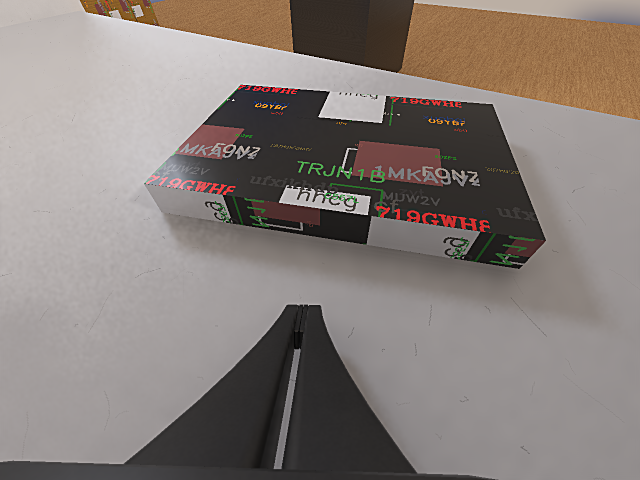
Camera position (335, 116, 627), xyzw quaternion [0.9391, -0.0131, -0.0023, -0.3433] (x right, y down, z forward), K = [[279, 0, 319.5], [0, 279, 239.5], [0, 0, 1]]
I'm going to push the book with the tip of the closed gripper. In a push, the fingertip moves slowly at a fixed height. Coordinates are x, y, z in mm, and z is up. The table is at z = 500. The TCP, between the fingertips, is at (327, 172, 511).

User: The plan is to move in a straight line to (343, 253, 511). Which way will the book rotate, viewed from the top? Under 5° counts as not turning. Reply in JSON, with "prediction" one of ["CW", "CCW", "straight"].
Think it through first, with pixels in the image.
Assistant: The push goes from (303, 312) to (331, 192).
In the image, it goes mostly up.
The center of mass is at (344, 152).
The push's line passes through the center of mass.
Pushing up, through the center of mass, slides it with almost no turn.
Answer: {"prediction": "straight"}

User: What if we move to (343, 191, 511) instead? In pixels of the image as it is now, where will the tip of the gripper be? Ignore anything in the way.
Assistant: (335, 275)

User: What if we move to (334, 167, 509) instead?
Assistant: (319, 324)

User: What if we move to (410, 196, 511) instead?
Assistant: (469, 263)

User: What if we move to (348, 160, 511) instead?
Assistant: (353, 337)

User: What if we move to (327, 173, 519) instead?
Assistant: (303, 301)

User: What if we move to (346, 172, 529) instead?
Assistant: (347, 290)
